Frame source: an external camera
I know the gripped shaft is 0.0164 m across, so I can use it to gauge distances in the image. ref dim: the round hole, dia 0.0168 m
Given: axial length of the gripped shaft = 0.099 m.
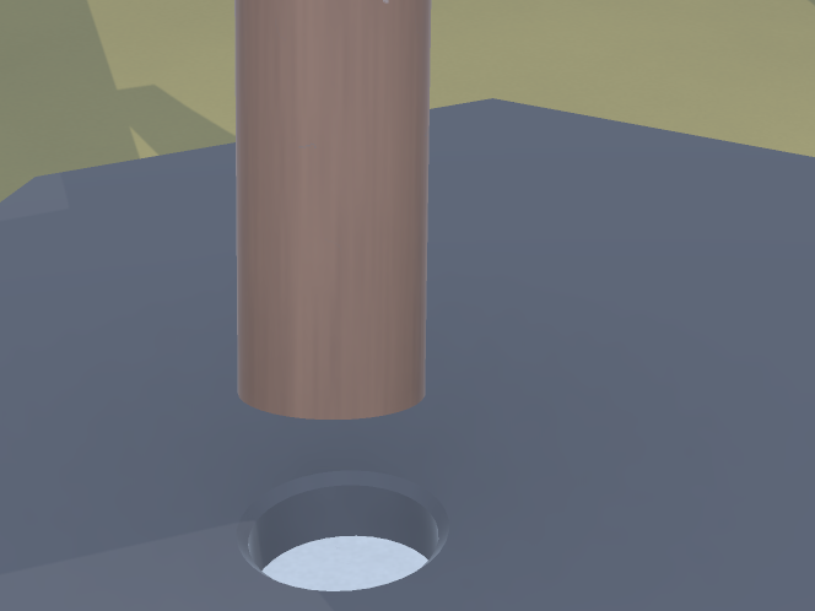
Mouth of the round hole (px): [342, 528]
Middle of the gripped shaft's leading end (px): [331, 391]
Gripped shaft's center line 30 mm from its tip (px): [332, 50]
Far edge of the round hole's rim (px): [339, 476]
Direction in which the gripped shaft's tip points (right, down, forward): [-0.01, 0.95, 0.31]
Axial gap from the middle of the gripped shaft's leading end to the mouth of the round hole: 11 mm
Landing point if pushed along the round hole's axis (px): [338, 491]
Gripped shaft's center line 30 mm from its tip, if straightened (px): [311, 77]
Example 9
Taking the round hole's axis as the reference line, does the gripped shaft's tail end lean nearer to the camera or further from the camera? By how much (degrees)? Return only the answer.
Further, 14 degrees
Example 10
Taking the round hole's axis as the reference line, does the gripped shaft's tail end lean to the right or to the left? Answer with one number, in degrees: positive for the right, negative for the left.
4
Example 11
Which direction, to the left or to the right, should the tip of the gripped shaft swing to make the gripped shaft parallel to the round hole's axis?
Right
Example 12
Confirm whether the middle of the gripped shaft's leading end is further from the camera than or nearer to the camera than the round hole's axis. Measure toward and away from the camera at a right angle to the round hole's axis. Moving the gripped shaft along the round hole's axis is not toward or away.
Further
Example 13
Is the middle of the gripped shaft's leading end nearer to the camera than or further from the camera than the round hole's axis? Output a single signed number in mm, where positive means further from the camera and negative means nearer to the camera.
6
